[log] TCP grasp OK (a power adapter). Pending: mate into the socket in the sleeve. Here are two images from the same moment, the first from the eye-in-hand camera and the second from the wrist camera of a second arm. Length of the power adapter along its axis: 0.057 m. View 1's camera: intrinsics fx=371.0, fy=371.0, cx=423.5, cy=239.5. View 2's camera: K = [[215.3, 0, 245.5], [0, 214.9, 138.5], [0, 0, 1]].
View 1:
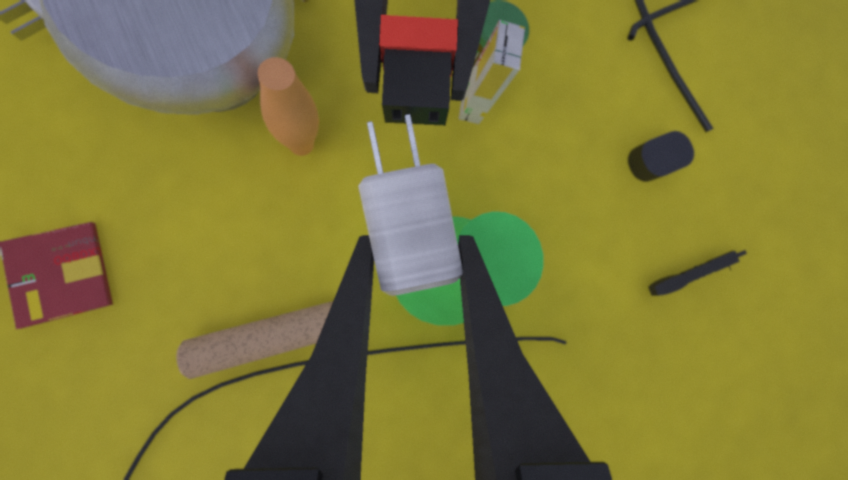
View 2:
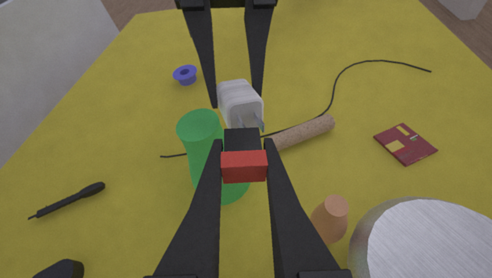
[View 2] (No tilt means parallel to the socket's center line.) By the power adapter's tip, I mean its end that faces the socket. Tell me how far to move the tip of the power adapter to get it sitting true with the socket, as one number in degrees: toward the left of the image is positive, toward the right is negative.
15°
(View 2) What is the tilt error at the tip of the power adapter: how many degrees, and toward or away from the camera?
9° toward the camera
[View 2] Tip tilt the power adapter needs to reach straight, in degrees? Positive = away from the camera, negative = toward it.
+9°
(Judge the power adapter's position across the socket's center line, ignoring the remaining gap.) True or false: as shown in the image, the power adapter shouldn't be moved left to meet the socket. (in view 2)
False
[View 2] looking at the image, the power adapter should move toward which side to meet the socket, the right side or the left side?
the left side
